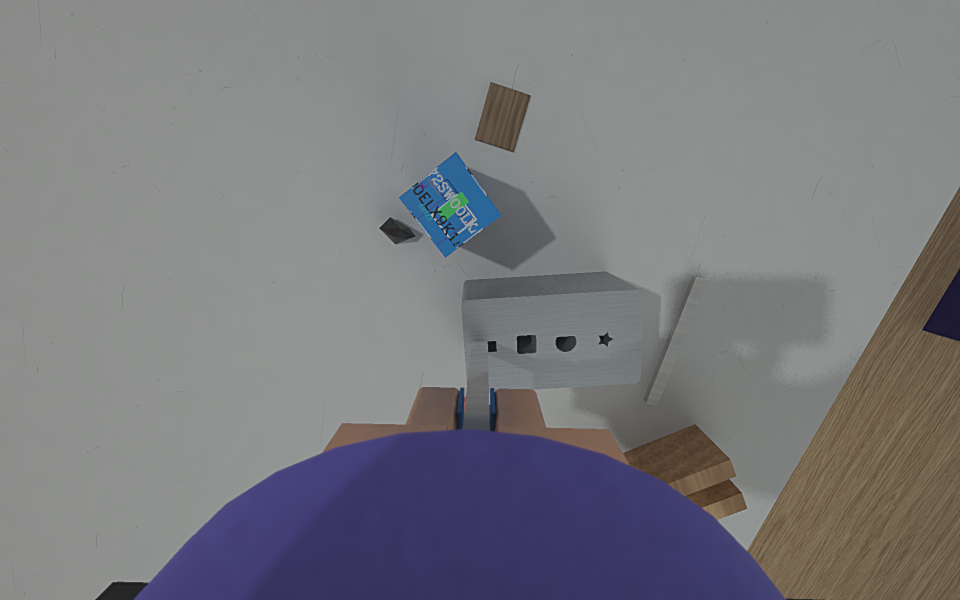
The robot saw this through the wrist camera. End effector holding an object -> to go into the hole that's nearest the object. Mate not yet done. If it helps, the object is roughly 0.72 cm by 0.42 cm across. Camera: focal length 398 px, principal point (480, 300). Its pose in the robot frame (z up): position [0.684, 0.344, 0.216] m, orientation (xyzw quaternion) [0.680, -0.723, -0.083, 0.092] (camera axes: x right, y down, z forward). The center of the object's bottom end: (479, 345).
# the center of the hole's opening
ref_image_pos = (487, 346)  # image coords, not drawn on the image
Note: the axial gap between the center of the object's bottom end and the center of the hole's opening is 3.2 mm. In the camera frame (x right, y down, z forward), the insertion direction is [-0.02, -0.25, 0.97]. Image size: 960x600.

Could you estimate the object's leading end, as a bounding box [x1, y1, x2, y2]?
[471, 341, 487, 350]
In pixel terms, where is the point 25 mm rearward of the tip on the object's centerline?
(478, 366)
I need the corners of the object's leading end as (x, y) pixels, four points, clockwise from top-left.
(471, 341), (487, 341), (487, 350), (471, 350)
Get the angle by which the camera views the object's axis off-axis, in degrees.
19°
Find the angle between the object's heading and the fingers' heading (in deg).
0°
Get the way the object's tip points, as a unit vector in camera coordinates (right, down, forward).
[0.01, -0.21, 0.98]
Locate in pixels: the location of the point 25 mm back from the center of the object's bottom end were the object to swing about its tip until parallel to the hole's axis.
(480, 369)
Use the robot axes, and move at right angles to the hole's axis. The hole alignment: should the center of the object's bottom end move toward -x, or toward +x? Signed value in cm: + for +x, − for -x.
-0.19
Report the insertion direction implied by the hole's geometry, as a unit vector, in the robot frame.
[0.00, 0.00, -1.00]
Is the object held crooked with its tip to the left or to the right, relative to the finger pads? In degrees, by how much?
0°
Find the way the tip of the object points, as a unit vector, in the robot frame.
[-0.04, -0.03, -1.00]
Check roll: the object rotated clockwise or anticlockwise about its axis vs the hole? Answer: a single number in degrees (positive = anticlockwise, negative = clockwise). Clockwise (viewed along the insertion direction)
-4
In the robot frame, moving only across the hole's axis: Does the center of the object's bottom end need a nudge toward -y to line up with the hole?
yes
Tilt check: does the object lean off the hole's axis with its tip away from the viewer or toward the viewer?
away
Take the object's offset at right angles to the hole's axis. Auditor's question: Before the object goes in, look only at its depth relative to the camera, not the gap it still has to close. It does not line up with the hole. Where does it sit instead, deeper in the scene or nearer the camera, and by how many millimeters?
Nearer the camera, 2.0 mm
